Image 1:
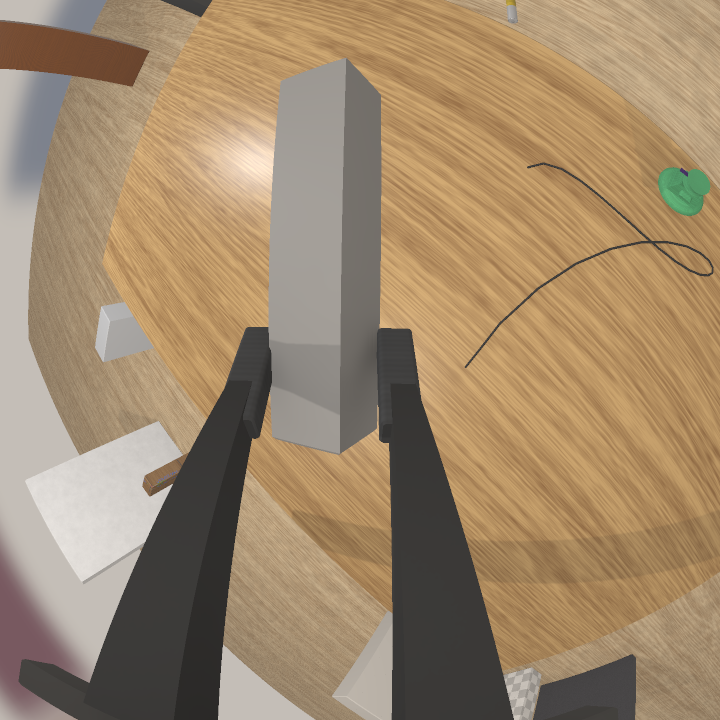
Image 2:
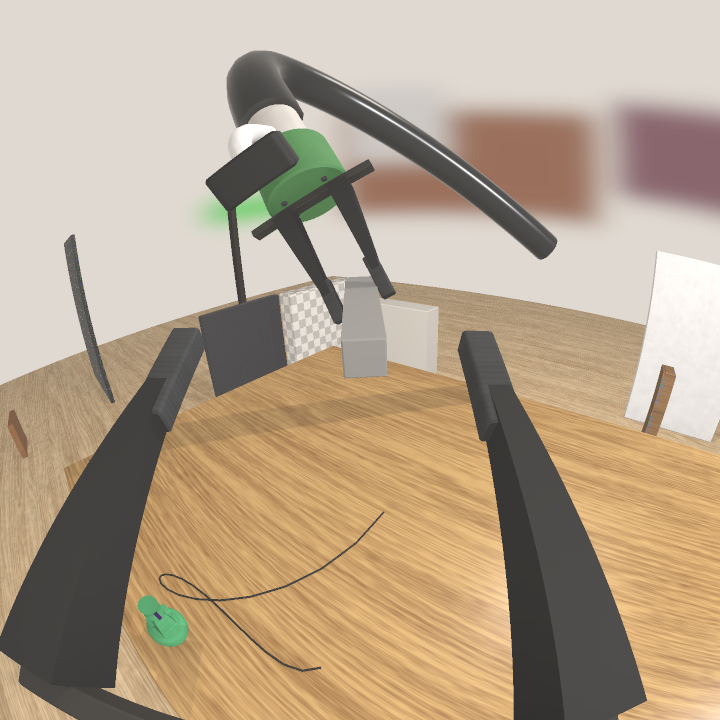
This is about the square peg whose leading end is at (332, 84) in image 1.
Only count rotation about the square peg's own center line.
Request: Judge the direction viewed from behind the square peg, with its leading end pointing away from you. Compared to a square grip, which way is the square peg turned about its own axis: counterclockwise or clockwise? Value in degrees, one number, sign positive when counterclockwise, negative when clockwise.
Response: +27
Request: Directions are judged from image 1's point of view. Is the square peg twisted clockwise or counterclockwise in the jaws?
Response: counterclockwise
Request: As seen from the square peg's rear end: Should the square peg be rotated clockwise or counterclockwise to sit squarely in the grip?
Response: clockwise
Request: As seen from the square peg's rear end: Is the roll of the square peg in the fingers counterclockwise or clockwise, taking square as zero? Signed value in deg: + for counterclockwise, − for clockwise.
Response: +27
